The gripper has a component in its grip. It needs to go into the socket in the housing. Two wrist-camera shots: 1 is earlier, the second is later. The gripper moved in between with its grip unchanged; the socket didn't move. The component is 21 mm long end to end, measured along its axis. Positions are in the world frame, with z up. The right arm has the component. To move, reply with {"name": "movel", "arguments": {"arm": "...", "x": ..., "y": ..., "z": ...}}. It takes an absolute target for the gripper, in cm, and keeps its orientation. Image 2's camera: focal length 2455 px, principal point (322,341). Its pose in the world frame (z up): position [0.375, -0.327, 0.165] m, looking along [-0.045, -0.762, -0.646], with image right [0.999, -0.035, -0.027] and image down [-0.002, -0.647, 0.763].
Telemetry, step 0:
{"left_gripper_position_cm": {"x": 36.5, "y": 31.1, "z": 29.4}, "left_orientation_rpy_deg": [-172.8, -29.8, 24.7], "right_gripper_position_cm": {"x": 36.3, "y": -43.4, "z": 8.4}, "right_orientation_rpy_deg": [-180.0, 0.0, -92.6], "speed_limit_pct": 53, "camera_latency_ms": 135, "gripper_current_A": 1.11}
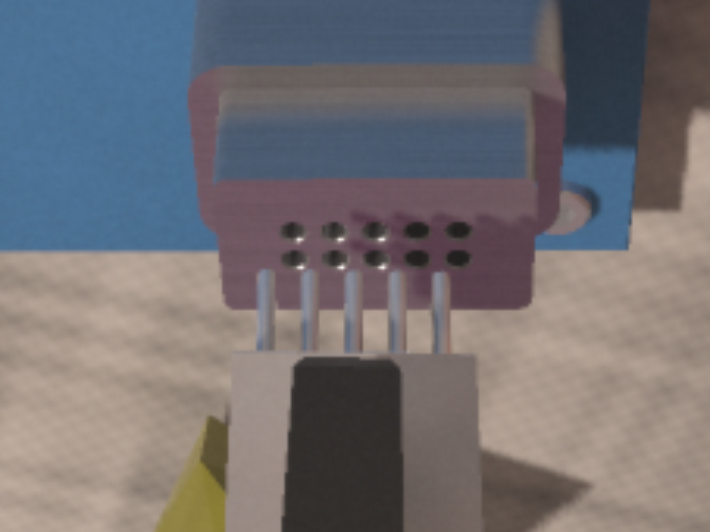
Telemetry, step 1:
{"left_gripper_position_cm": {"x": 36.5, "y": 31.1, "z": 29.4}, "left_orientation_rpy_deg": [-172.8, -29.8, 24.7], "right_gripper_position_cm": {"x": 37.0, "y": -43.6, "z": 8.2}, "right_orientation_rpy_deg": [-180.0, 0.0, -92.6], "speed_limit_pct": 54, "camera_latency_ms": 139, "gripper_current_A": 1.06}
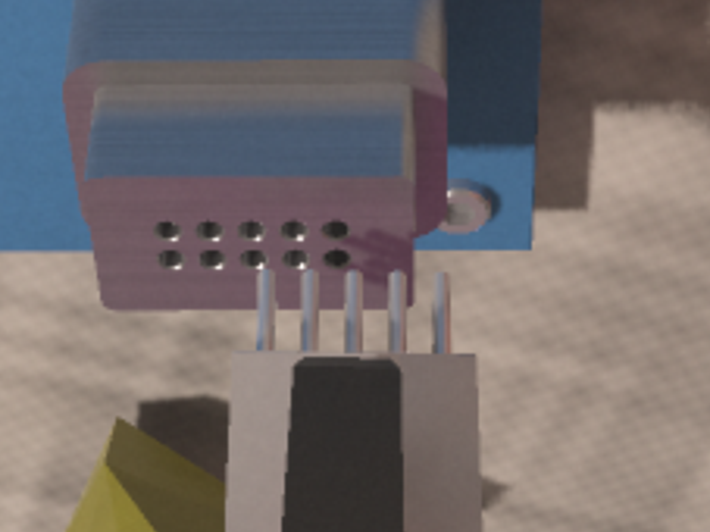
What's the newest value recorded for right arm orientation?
[-180.0, 0.0, -92.6]
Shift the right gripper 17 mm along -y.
{"name": "movel", "arguments": {"arm": "right", "x": 37.0, "y": -45.3, "z": 8.2}}
